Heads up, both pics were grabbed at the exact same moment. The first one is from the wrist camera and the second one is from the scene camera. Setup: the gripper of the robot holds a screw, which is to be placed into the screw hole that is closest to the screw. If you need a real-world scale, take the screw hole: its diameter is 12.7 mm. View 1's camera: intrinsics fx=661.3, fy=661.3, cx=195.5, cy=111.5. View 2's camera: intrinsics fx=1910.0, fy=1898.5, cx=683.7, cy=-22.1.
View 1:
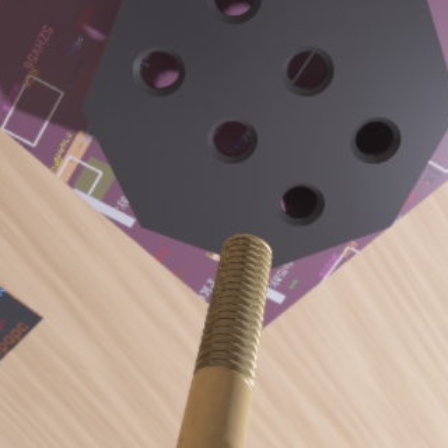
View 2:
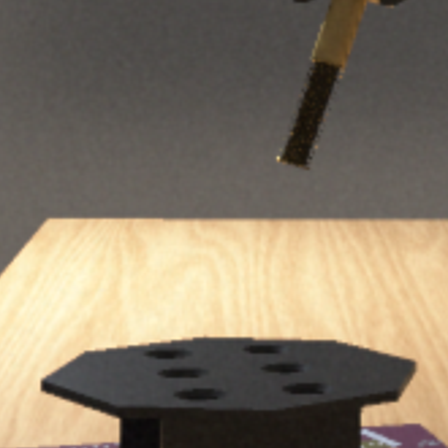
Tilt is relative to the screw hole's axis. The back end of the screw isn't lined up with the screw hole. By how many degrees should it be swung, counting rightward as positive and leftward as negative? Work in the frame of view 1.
+13.1°
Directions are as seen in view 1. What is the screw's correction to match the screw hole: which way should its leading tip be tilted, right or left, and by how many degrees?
Left, 13.1 degrees
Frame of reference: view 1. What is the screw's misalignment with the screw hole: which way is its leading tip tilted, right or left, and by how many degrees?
Right, 13.1 degrees
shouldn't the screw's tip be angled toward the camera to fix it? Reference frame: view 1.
no
